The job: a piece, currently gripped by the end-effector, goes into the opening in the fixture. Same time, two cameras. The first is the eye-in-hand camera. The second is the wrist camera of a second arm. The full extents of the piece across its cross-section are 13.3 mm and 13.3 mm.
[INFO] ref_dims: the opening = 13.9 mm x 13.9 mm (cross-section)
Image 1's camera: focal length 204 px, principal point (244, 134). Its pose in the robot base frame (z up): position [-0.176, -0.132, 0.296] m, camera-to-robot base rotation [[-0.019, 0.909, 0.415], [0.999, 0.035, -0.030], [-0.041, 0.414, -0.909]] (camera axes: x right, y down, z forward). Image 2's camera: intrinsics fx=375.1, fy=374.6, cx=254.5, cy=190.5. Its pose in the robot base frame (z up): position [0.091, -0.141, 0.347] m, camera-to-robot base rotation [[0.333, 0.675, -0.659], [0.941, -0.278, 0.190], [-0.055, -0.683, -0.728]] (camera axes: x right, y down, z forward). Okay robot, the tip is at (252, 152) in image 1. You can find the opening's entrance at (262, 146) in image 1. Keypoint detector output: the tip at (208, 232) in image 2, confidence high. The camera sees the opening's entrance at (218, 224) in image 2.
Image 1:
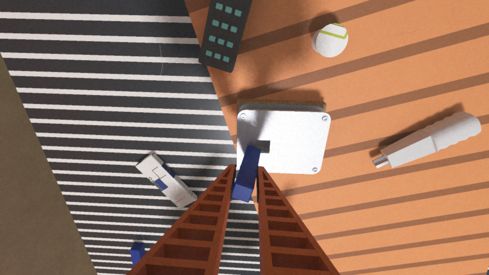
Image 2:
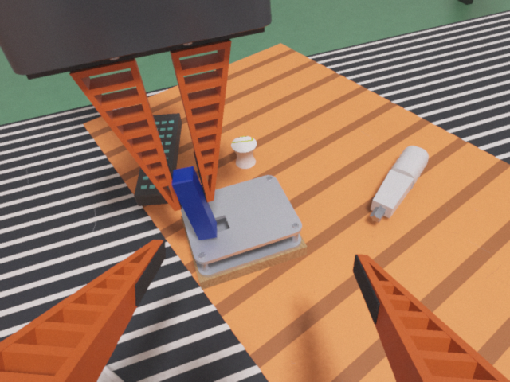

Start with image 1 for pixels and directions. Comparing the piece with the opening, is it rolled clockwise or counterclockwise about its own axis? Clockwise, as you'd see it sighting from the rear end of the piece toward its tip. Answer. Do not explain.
Clockwise
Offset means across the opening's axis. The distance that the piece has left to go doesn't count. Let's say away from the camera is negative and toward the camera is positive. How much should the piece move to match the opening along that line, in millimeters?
+4.9 mm
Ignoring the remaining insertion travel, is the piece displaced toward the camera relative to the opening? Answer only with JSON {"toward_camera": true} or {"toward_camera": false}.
{"toward_camera": false}
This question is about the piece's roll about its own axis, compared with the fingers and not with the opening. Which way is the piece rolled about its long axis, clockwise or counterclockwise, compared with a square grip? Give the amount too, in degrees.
13 deg clockwise
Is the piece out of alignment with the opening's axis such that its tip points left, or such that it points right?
Right
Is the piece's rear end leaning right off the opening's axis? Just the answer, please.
No
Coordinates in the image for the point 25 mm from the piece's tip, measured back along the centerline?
(248, 166)
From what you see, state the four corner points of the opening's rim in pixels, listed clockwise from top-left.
(255, 139), (270, 140), (269, 153), (254, 152)
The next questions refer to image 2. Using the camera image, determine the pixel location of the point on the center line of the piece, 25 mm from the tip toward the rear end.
(198, 210)
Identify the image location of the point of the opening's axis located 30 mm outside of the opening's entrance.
(213, 197)
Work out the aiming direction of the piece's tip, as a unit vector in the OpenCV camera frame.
[0.18, 0.67, 0.72]
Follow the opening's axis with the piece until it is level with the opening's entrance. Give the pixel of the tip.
(208, 233)
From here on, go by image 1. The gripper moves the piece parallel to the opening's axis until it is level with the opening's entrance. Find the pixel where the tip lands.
(252, 151)
